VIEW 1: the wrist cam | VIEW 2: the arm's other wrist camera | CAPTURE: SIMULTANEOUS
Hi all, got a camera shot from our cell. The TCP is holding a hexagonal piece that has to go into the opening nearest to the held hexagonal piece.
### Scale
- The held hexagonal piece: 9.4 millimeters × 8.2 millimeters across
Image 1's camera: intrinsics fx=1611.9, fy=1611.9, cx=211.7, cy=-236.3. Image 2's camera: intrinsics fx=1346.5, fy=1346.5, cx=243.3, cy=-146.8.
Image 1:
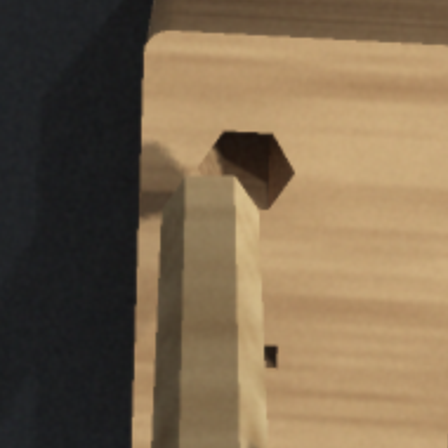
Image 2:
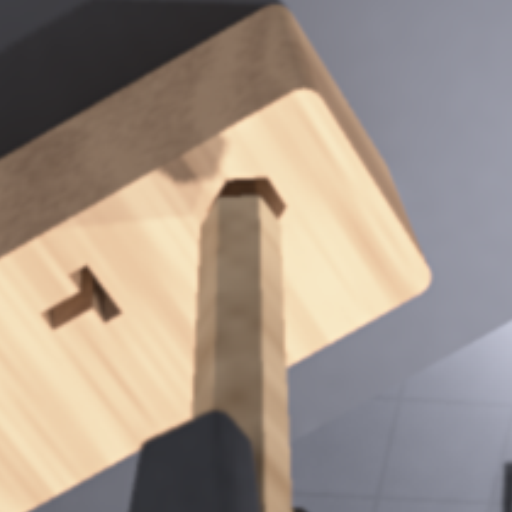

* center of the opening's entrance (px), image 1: (246, 170)
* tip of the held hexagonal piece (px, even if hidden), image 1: (210, 206)
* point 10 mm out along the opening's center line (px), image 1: (244, 223)
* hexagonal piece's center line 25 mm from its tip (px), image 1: (209, 404)
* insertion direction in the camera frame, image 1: [0.04, -0.26, 0.96]
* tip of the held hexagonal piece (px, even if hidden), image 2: (240, 222)
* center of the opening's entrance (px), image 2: (247, 208)
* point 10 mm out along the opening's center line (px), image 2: (256, 256)
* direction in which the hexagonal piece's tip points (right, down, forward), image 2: [0.00, -0.41, 0.91]
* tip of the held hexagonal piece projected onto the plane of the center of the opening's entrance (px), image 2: (233, 188)
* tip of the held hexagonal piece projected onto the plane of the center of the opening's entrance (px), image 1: (213, 167)
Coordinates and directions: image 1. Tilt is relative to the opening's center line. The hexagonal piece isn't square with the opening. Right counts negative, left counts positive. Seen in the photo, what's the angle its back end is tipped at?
-3°
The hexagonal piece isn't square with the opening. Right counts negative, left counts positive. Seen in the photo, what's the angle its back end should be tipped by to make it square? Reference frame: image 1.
3°
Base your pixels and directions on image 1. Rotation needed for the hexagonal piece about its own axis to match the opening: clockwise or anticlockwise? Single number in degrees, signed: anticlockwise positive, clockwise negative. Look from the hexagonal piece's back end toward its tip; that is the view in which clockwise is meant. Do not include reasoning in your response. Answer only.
-2
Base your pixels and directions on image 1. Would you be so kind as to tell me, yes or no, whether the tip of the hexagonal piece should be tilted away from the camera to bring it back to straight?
Yes
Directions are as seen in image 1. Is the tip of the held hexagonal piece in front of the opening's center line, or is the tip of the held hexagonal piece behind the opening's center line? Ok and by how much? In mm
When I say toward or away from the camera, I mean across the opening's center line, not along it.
0 mm
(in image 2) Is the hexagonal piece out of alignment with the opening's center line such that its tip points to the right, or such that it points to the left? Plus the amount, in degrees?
right, 7°
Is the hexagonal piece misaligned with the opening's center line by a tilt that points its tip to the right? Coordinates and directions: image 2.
yes
